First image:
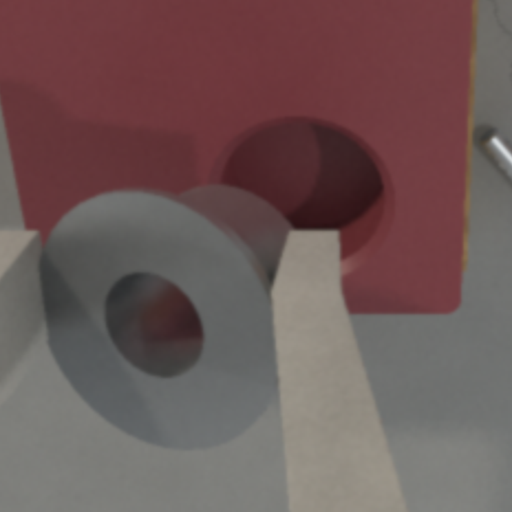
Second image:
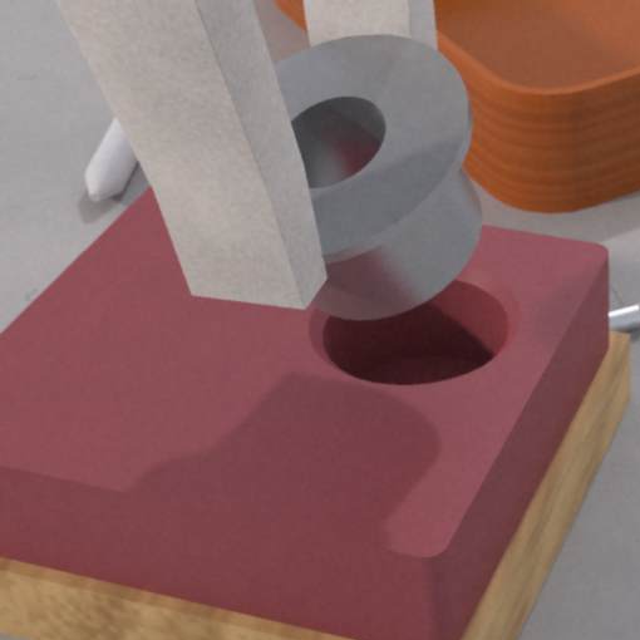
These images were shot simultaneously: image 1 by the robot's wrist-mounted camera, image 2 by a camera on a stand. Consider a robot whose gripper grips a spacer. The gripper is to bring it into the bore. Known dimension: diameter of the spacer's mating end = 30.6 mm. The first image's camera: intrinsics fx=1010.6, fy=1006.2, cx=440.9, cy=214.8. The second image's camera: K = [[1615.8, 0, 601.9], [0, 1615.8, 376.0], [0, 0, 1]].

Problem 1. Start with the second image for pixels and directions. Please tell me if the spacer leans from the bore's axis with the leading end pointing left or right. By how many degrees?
right, 17 degrees

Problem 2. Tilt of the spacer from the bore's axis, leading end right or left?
right

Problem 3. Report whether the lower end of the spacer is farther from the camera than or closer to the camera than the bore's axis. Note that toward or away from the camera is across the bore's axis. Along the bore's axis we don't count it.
closer

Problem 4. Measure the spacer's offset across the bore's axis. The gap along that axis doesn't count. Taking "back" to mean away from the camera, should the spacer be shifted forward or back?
back

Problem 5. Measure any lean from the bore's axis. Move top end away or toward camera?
away

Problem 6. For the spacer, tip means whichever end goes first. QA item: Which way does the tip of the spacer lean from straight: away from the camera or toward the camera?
The tip leans 15° away from the camera.

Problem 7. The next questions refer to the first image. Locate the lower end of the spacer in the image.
(230, 272)

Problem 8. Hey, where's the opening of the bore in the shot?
(301, 202)

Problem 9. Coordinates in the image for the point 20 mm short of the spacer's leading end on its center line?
(161, 320)

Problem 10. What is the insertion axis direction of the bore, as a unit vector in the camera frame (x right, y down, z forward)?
[-0.03, -0.48, 0.88]

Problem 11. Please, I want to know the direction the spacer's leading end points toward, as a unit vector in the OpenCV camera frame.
[0.32, -0.30, 0.90]

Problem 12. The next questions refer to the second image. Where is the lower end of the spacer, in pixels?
(386, 237)

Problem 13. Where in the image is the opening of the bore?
(415, 319)

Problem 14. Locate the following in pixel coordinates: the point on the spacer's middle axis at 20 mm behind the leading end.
(335, 151)

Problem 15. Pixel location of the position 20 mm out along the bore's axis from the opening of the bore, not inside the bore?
(405, 216)

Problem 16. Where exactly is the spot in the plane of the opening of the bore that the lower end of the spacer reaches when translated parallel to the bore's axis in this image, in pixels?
(399, 355)

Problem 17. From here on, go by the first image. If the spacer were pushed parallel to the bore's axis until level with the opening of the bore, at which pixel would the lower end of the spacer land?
(248, 209)
